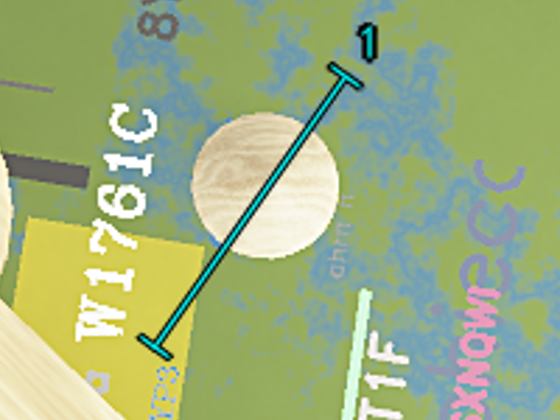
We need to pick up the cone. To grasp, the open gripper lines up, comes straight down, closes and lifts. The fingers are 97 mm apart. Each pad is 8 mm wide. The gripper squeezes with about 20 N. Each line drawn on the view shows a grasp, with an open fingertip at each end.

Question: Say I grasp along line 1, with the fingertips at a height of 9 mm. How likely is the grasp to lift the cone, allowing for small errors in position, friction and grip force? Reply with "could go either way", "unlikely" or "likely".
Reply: unlikely
